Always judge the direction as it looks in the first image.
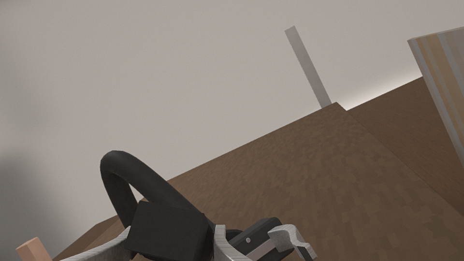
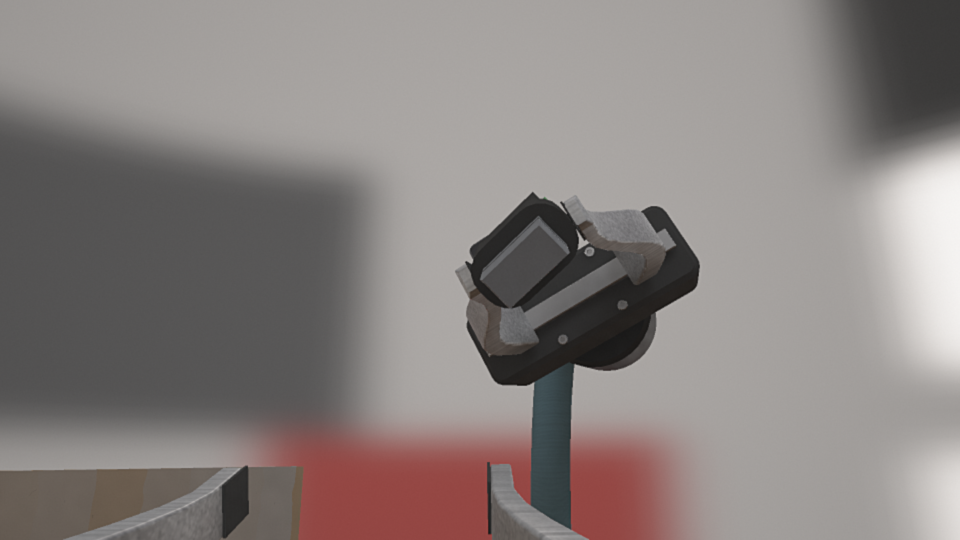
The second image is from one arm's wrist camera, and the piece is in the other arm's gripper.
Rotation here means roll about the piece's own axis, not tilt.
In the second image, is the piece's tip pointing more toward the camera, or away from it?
Toward

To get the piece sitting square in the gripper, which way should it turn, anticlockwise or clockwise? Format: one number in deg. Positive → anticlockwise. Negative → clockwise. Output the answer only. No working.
12

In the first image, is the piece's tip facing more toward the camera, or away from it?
Away

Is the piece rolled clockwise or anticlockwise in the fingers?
Clockwise
